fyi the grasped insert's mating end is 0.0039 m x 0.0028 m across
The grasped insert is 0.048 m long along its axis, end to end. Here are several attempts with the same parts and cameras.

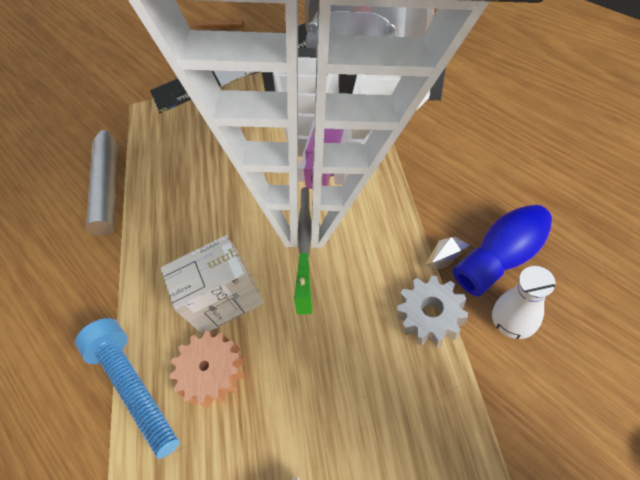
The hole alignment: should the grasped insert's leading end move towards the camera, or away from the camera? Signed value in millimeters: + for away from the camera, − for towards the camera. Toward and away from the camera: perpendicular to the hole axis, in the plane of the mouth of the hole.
-2
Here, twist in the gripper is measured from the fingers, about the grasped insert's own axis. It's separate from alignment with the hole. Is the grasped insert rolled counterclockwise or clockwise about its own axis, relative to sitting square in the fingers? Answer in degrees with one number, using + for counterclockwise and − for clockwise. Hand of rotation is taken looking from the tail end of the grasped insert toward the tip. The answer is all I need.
6
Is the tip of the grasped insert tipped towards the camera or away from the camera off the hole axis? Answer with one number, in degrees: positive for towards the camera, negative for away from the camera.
-4
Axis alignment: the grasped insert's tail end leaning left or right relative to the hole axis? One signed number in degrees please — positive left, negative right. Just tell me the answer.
-11
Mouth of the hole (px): (315, 179)
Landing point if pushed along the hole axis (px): (308, 181)
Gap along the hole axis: 5 mm

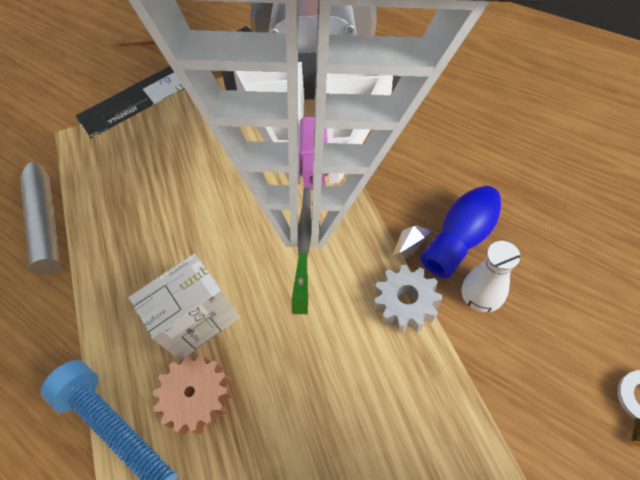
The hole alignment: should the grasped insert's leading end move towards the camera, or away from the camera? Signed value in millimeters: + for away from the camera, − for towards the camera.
0
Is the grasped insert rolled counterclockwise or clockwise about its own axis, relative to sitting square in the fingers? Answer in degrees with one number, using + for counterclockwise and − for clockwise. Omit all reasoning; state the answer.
0
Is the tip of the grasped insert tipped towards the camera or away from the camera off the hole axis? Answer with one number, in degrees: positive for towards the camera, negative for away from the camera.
0
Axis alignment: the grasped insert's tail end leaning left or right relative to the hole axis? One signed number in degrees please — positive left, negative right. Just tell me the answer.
2
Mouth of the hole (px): (314, 180)
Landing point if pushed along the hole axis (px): (307, 180)
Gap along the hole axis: 6 mm

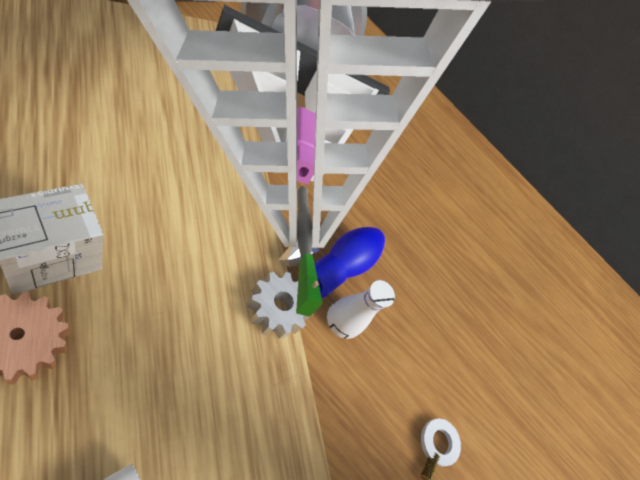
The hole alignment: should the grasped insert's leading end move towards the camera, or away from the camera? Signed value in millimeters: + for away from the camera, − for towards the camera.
-1
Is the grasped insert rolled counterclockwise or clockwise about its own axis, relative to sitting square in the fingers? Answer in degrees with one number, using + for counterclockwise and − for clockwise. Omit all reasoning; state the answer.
-28
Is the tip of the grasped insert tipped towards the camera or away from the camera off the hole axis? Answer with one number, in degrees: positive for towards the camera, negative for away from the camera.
2
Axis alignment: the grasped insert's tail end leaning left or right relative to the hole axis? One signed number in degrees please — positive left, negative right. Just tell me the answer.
-3
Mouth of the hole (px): (303, 172)
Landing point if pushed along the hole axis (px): (302, 174)
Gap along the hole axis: 9 mm

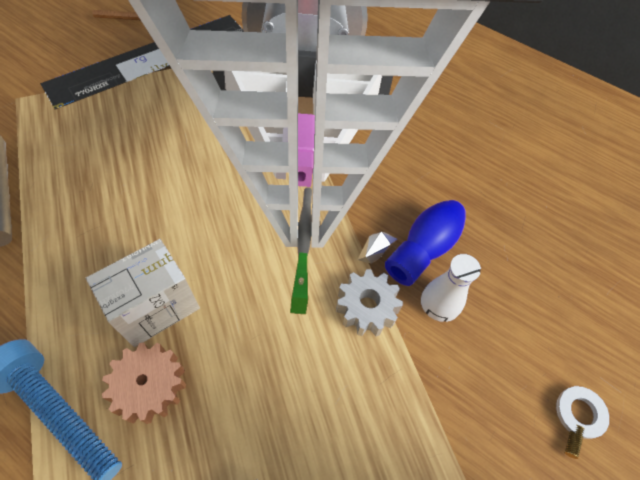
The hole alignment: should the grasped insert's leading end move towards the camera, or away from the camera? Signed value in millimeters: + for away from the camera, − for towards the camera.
0
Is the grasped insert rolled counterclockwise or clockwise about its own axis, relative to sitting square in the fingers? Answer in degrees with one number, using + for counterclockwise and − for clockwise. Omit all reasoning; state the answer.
-4
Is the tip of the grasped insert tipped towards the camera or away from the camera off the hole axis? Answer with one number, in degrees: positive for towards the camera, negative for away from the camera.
0
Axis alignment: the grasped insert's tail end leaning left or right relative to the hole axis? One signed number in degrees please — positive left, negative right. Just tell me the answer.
3
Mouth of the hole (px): (301, 176)
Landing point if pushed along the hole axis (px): (307, 177)
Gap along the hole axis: 8 mm

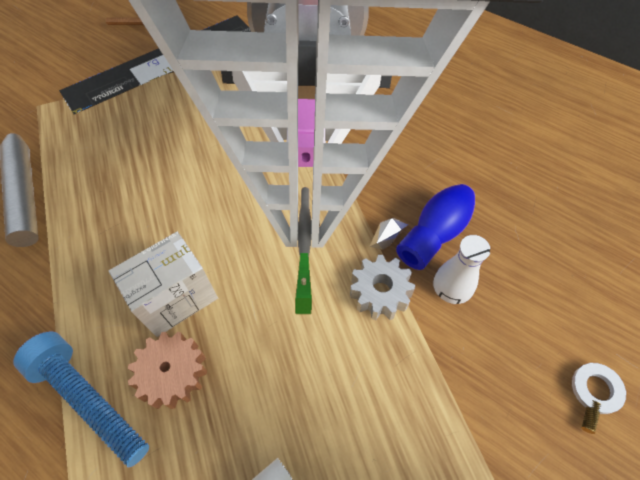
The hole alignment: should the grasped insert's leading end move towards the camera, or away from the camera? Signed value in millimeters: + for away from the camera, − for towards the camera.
0
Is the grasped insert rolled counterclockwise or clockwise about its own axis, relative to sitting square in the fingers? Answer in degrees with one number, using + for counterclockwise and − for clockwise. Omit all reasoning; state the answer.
0
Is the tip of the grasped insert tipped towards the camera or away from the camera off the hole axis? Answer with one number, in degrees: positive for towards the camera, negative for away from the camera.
0
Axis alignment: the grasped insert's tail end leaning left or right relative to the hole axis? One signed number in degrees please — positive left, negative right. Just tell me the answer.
0
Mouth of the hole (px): (305, 157)
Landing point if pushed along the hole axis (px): (305, 157)
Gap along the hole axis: 19 mm

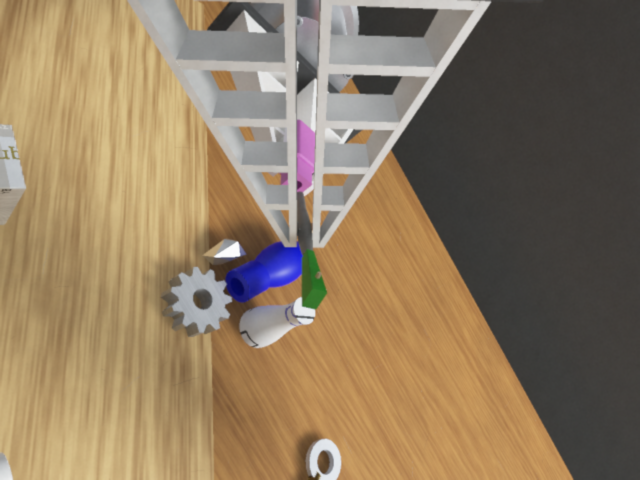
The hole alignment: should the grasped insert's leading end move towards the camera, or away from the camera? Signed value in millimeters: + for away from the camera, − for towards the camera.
-1
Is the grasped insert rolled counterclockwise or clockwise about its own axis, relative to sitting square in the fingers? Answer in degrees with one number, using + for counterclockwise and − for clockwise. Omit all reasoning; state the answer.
-23
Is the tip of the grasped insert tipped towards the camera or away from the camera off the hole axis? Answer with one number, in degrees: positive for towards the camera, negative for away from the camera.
-5
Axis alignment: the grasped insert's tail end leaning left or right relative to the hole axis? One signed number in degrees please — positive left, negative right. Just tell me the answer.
-5
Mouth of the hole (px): (296, 185)
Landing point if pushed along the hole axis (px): (299, 186)
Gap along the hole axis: 5 mm

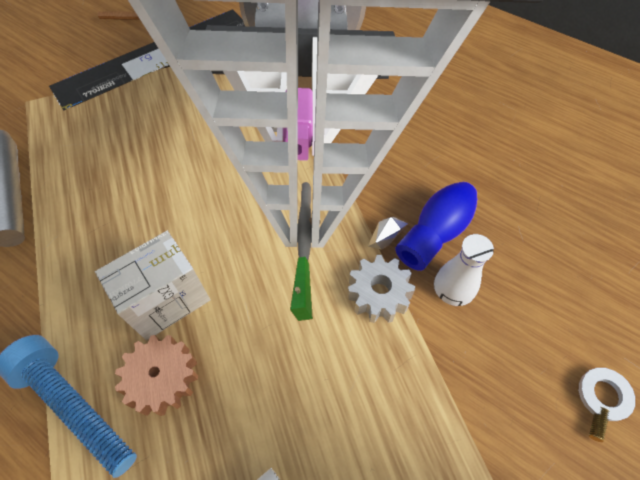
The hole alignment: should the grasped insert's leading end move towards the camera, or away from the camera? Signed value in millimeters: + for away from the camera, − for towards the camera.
-6
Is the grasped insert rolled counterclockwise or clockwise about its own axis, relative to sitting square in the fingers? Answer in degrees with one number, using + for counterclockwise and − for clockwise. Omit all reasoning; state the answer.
18
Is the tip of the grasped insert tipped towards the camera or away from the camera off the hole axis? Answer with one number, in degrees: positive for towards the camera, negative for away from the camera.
8
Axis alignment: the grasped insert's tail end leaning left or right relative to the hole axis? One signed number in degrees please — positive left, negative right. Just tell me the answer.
1
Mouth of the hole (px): (297, 149)
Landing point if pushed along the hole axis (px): (306, 164)
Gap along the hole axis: 12 mm

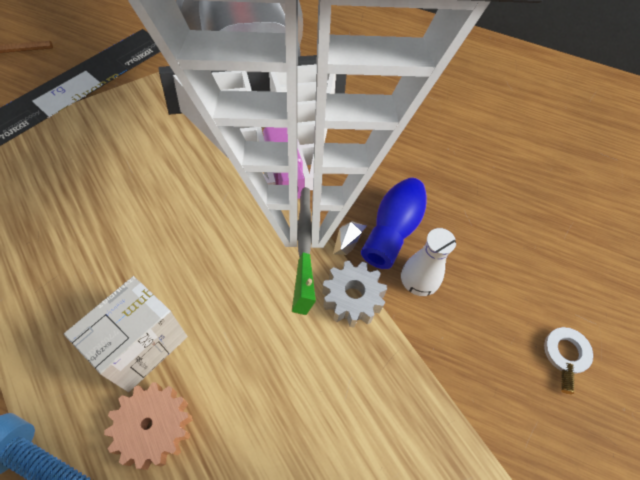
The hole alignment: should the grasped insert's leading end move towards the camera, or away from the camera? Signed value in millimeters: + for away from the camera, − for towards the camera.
1
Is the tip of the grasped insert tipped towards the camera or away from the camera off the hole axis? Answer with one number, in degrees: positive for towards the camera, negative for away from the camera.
-4
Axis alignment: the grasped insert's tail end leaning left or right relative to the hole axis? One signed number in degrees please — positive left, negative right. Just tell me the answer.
13
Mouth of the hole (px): (293, 189)
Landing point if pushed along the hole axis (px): (302, 183)
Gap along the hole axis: 4 mm
